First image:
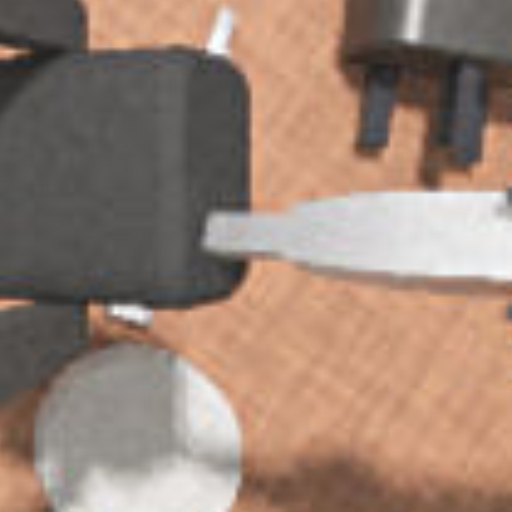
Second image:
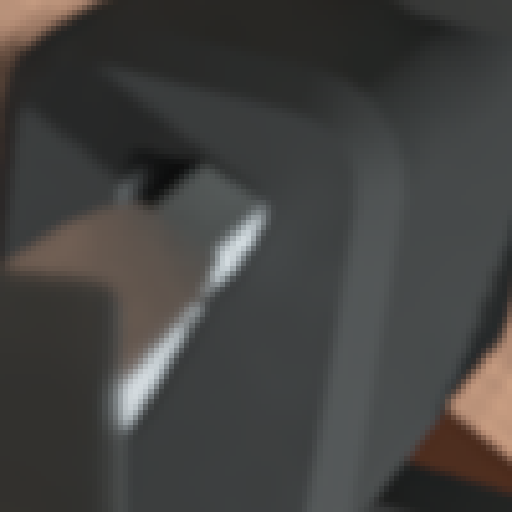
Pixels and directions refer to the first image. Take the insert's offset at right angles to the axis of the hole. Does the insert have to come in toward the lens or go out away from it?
out
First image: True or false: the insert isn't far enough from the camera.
True
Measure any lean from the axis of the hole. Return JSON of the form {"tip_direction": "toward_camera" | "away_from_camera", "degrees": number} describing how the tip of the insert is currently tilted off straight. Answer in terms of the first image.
{"tip_direction": "away_from_camera", "degrees": 2}
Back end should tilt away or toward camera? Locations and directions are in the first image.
away
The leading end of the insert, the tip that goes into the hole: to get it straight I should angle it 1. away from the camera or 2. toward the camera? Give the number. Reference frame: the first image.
2
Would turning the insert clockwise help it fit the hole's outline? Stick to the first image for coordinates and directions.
No.
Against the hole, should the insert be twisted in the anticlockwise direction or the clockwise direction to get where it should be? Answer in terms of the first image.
anticlockwise
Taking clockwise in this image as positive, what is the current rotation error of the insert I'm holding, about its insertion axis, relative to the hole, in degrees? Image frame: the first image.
+21°
